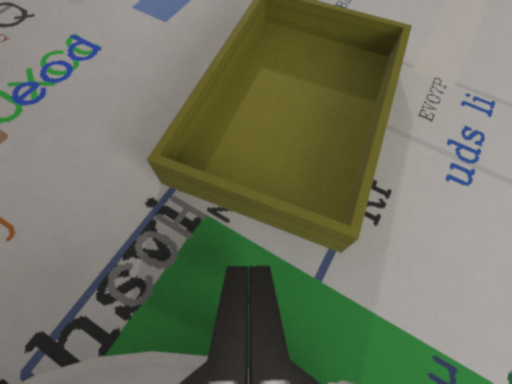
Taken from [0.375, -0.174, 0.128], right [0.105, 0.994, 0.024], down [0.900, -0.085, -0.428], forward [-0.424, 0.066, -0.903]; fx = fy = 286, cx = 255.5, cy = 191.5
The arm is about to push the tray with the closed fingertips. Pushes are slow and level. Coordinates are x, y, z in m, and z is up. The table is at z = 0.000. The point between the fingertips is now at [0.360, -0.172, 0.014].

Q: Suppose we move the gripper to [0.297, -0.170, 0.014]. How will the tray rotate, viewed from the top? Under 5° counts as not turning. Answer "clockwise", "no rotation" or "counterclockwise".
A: clockwise

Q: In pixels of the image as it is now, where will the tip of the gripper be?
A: [240, 146]

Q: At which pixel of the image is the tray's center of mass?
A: [294, 104]
